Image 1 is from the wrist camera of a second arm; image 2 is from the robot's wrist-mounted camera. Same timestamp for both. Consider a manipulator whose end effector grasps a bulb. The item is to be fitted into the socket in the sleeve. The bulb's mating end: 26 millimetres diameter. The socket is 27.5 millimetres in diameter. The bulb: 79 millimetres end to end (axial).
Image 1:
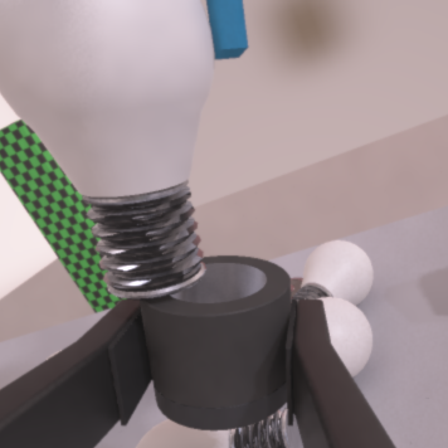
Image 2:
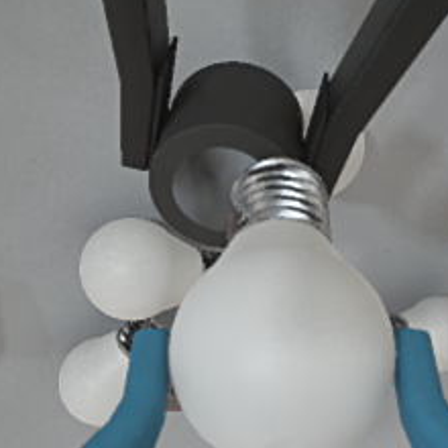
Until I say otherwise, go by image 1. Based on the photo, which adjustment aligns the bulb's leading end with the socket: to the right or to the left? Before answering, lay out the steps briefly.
Leading end at (157,280), socket at (216,281)
Gap along the axis ≈ 2.0 mm
Pushed straight in, it lands at (158,287)
Its miss has a component of 57.5 px to the left
Scale that way ≈ 3.83 px/mm
Offset = 57.5 / 3.83 = 15.0 mm
So: right

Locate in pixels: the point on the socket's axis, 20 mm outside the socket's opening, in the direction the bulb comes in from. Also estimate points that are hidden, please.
(209,209)

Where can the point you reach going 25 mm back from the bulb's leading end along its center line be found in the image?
(136,186)

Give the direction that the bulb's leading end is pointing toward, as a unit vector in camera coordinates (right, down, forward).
[0.07, 0.90, 0.44]

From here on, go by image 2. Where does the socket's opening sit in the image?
(223,191)

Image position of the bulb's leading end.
(278,196)

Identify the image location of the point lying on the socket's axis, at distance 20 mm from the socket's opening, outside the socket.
(213,239)

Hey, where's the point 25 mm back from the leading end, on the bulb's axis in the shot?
(280,258)

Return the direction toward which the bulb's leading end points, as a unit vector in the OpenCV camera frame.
[0.00, -0.69, 0.72]

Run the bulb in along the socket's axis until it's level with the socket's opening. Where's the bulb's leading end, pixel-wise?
(279,191)
